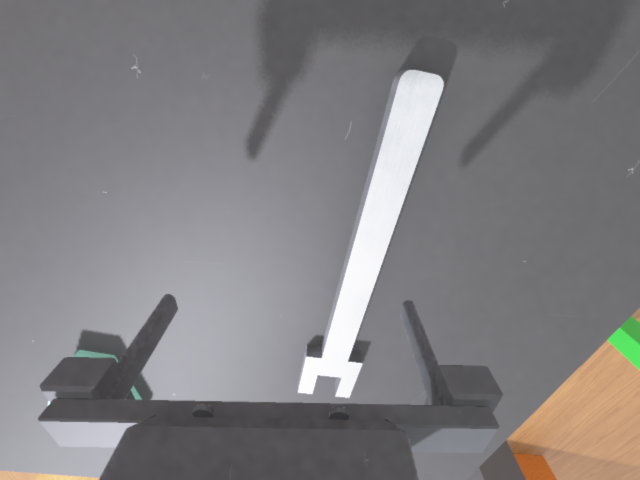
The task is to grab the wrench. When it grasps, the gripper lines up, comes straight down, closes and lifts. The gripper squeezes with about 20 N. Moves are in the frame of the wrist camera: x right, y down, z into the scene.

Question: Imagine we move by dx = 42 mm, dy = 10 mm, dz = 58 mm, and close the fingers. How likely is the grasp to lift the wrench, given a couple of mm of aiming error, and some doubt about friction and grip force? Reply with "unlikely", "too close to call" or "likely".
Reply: likely

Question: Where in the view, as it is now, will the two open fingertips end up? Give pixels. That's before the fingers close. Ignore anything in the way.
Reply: (290, 298) and (441, 302)

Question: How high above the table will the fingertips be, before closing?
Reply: 4 mm
